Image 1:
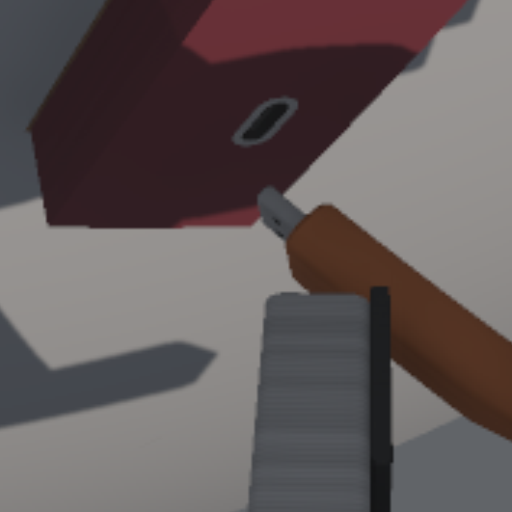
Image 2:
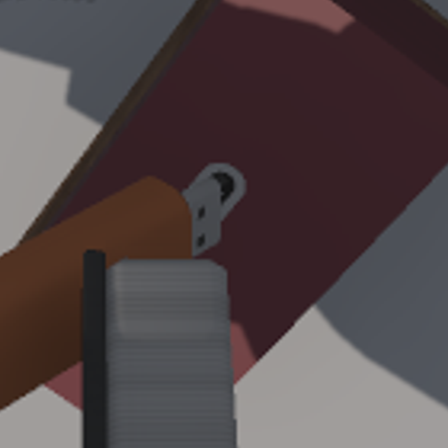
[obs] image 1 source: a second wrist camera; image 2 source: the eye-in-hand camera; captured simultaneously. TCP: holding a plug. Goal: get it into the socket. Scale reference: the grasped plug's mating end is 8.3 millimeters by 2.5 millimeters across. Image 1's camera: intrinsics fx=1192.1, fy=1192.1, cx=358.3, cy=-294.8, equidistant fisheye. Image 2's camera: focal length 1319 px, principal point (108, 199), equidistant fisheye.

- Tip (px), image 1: (266, 204)
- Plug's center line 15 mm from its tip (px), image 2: (111, 269)
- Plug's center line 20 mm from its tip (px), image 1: (394, 309)

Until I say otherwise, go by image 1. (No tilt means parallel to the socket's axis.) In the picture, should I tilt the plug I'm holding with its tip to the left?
No

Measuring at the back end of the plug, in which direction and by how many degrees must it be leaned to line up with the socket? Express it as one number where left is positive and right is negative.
+30°
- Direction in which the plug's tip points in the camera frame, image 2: [0.73, -0.40, 0.55]
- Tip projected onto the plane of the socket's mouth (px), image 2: (230, 171)
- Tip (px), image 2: (214, 209)
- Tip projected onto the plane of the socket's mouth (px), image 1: (247, 142)

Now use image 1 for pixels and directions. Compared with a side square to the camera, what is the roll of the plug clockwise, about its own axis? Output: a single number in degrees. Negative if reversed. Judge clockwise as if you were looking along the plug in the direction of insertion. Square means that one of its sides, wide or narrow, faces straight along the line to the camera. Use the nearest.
15

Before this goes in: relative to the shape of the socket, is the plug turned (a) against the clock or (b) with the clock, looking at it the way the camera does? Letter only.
a

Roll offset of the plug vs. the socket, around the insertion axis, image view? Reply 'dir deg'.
ccw 31
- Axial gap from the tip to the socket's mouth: 8.5 mm

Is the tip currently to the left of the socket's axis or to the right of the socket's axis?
Left

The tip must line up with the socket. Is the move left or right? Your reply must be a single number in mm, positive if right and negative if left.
2.7
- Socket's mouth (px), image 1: (265, 122)
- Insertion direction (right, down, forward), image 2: [0.29, -0.49, 0.82]

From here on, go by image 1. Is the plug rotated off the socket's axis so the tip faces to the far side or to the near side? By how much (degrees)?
2° to the far side

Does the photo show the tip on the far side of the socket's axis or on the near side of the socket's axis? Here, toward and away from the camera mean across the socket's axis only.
Far side

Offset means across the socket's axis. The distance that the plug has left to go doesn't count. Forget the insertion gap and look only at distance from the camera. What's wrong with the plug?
Too far from the camera.
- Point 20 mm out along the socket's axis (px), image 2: (163, 298)
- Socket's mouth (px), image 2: (208, 200)
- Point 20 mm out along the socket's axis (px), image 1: (312, 273)

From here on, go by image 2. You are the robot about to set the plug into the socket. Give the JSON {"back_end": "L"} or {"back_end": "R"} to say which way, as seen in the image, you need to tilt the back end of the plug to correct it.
{"back_end": "R"}

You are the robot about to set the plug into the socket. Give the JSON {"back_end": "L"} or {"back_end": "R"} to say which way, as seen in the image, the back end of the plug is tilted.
{"back_end": "L"}

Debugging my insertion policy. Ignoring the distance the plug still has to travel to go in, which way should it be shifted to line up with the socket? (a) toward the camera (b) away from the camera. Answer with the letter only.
b

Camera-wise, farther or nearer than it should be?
Nearer
